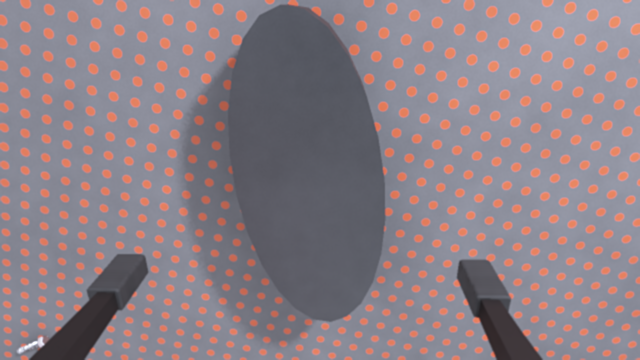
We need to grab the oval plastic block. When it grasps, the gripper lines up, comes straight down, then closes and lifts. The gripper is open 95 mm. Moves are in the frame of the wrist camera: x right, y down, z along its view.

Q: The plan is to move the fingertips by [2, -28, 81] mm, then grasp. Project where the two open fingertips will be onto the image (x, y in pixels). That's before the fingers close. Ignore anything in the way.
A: [217, 176] and [407, 178]

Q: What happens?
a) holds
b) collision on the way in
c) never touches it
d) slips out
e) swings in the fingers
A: a

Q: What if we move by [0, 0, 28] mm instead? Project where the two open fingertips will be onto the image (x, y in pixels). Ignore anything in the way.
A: [177, 249] and [432, 253]

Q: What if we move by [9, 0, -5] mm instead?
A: [169, 266] and [492, 272]
